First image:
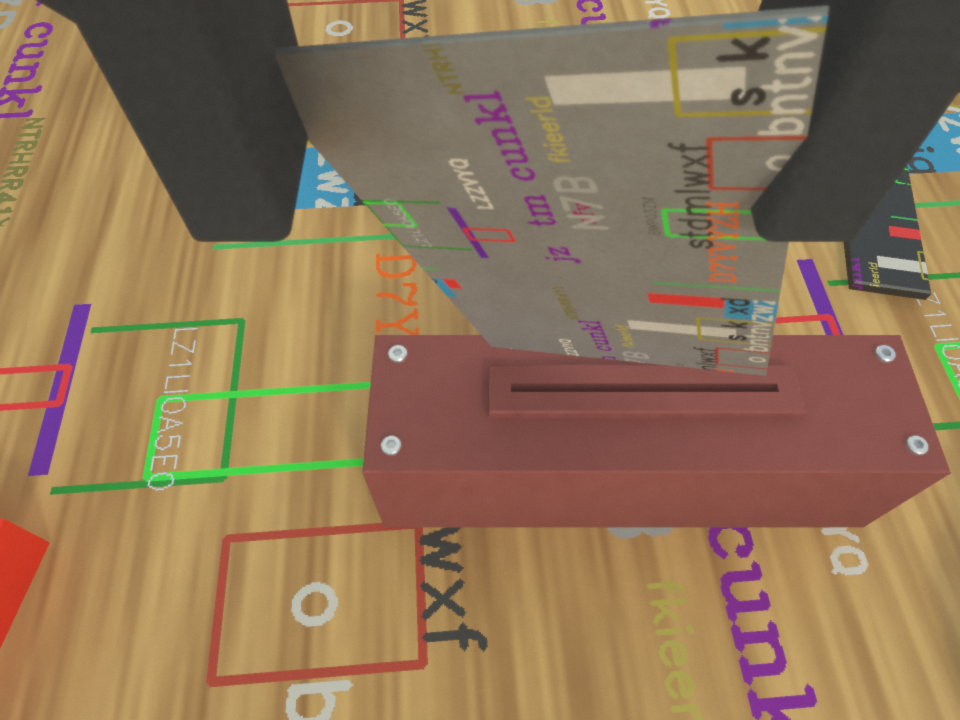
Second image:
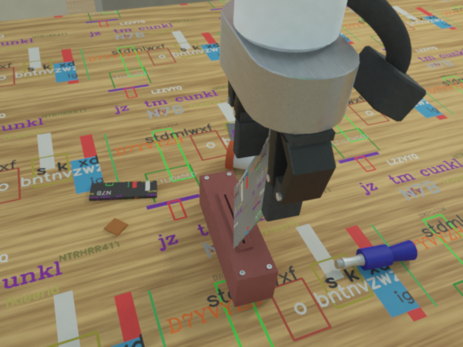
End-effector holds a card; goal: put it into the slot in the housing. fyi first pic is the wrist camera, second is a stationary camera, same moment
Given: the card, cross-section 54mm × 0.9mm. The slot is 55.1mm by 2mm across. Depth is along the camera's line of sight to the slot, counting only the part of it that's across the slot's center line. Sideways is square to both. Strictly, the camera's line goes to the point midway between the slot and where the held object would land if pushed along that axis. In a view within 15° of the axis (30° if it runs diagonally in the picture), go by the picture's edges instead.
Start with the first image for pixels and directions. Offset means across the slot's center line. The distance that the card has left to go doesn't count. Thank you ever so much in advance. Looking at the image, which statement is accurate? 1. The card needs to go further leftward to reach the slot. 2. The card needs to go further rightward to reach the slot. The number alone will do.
2
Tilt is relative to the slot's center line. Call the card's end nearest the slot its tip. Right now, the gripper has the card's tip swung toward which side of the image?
Right
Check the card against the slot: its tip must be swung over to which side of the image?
Left
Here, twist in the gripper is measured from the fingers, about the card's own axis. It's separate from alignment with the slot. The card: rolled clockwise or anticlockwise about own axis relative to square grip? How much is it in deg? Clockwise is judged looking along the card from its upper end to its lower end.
Clockwise, 13°
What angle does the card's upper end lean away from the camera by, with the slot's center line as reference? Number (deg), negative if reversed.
-17
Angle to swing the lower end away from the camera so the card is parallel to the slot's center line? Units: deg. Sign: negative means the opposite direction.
-17
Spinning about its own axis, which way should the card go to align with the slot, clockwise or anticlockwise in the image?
It should go anticlockwise.
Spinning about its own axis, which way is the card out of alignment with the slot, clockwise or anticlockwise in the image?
It's out clockwise.
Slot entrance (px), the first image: (644, 387)
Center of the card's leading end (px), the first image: (619, 358)
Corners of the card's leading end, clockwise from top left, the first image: (498, 343), (758, 370), (757, 375), (498, 347)
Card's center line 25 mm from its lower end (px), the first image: (598, 309)
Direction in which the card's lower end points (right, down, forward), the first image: [0.32, 0.32, 0.89]
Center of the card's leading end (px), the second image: (234, 217)
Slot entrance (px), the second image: (234, 217)
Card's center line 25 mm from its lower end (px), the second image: (244, 203)
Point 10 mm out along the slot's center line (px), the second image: (234, 209)
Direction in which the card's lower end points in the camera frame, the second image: [-0.31, 0.50, 0.81]
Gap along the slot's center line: 8.0 mm
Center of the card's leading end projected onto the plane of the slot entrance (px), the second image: (233, 223)
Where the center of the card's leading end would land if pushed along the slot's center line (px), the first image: (612, 378)
